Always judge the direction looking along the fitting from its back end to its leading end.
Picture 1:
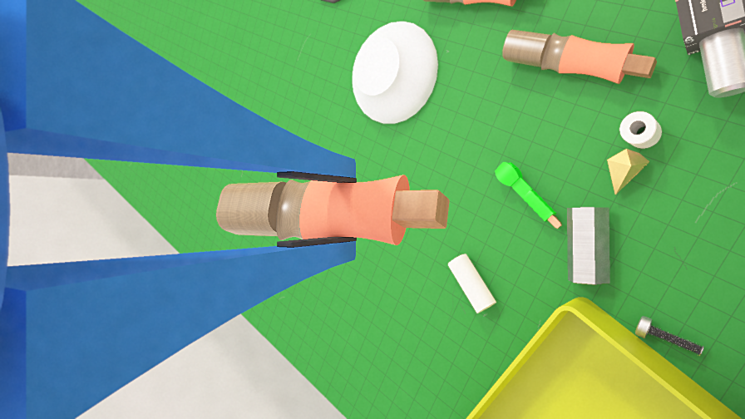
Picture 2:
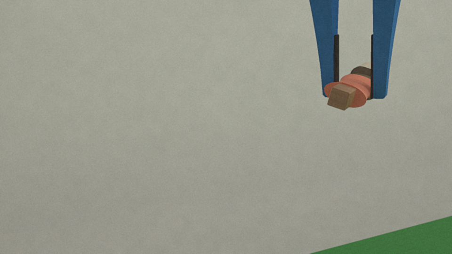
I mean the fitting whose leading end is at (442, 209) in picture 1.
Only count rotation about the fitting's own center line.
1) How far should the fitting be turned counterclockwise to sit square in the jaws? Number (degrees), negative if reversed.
-17
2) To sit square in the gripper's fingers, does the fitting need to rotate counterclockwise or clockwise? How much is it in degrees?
clockwise, 17 degrees
